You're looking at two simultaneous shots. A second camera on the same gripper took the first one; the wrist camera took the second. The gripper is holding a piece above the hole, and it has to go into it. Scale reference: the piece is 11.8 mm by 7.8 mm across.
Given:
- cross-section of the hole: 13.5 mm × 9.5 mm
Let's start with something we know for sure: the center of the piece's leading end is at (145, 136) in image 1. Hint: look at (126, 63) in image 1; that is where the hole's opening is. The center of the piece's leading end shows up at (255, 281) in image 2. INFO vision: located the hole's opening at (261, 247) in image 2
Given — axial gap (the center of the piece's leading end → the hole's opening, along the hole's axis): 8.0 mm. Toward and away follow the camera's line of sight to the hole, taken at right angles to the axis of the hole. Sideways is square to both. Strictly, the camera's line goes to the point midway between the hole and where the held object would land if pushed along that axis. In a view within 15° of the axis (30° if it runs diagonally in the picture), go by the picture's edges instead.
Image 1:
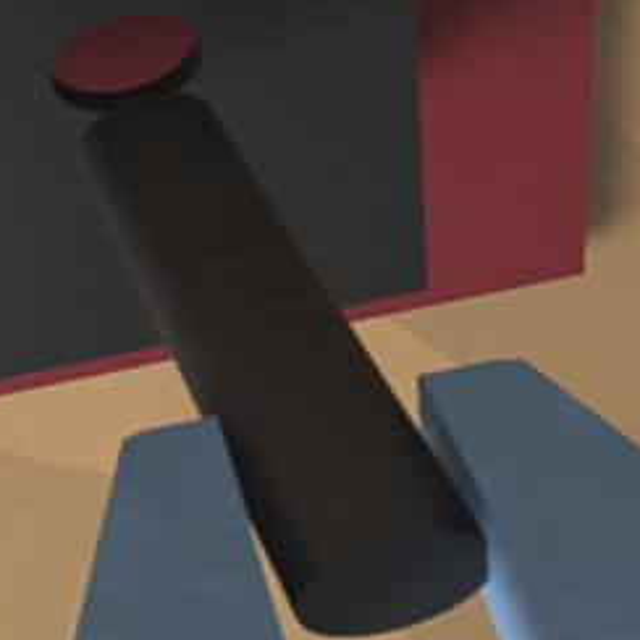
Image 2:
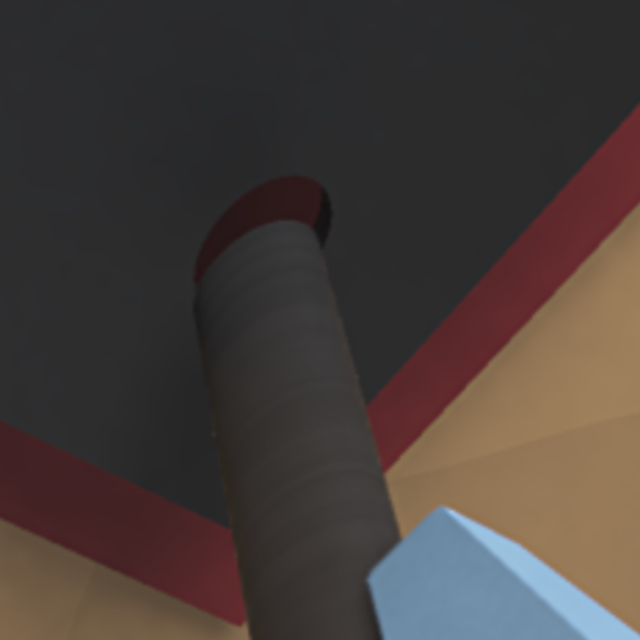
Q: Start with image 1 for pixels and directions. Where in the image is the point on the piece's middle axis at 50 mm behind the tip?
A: (377, 553)
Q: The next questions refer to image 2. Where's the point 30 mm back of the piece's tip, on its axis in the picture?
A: (315, 550)
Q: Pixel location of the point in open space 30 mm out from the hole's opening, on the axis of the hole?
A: (353, 456)
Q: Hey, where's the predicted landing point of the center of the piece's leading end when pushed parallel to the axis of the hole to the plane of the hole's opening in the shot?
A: (235, 234)
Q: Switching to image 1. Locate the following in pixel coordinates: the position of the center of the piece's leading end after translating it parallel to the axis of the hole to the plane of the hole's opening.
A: (131, 89)
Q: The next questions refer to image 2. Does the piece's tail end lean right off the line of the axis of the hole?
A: No
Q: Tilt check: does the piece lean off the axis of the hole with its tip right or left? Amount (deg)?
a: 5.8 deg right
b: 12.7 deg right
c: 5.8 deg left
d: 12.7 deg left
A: a
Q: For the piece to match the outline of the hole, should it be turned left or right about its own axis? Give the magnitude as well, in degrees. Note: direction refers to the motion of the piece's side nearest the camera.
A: 0.0 deg
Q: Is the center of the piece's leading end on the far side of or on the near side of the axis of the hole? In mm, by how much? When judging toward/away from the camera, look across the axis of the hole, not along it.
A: Near side, 2.2 mm
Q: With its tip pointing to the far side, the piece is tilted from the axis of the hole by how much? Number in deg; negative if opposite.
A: -3.9
